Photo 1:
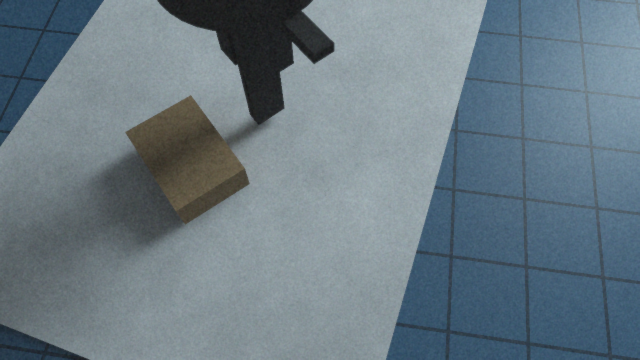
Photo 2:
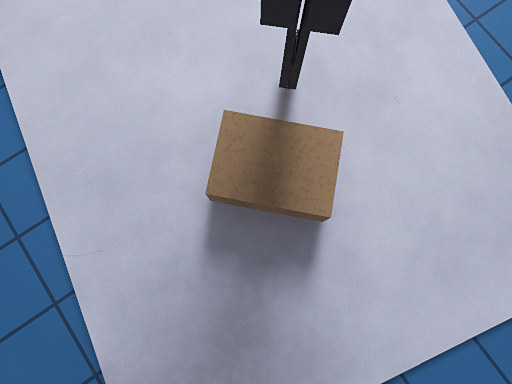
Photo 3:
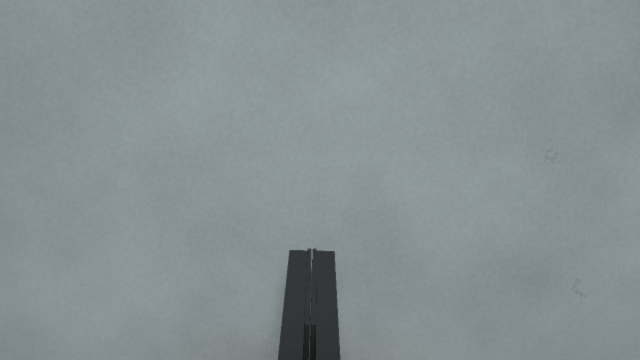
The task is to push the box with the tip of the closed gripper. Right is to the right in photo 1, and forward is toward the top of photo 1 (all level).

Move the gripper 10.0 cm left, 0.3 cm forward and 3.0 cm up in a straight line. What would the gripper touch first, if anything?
The box
